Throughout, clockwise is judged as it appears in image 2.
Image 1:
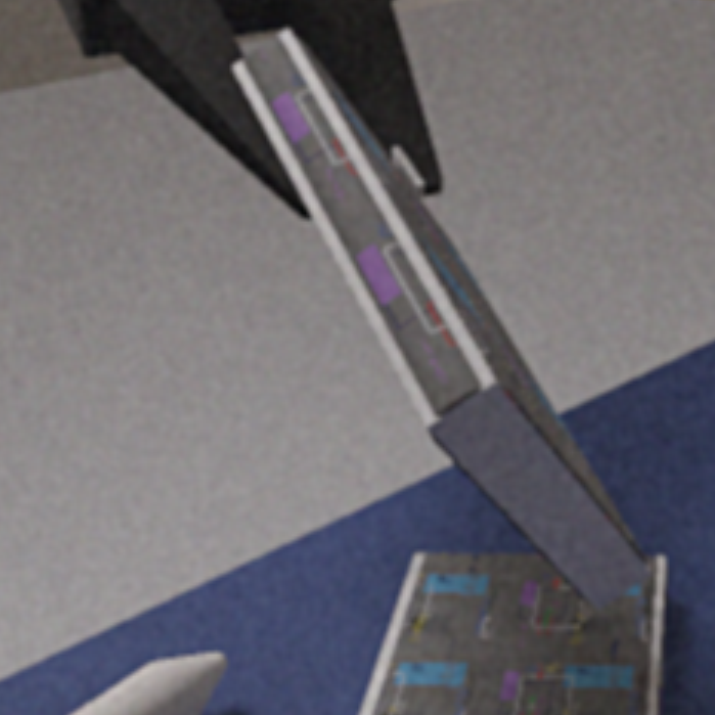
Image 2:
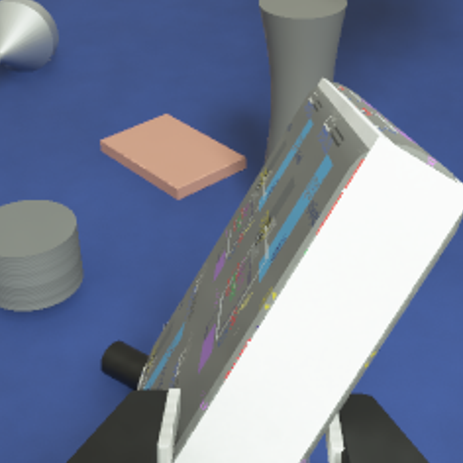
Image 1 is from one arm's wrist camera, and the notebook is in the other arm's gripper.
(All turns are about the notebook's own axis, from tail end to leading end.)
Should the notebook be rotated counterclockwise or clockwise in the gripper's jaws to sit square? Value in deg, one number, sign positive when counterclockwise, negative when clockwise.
30
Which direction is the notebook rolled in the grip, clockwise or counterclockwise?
Clockwise
